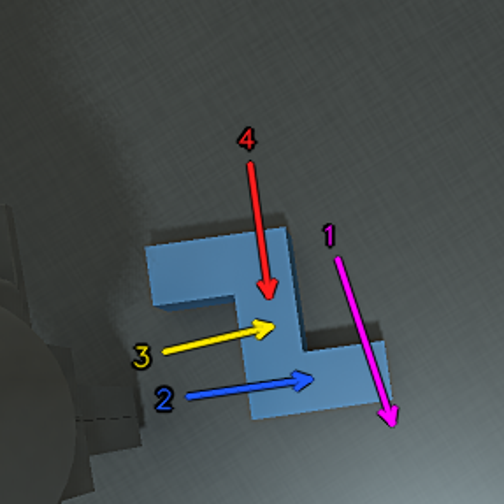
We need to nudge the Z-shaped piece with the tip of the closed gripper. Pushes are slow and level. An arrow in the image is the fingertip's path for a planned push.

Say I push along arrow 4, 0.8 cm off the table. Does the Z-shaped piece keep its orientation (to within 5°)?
Yes.
